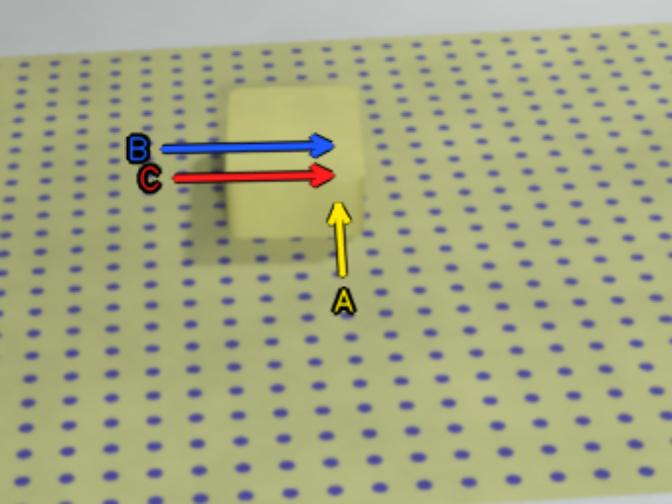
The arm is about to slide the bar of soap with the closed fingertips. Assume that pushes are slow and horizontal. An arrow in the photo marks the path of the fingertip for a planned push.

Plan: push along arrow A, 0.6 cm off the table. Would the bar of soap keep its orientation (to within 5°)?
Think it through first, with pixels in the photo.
The push goes from (342, 274) to (338, 205).
In the photo, it goes mostly up.
The center of mass is at (294, 159). Projected to the push's height, it's at (294, 172).
The push's line passes right of the center of mass.
Pushing up, right of the center of mass, turns it counterclockwise.
Answer: No.
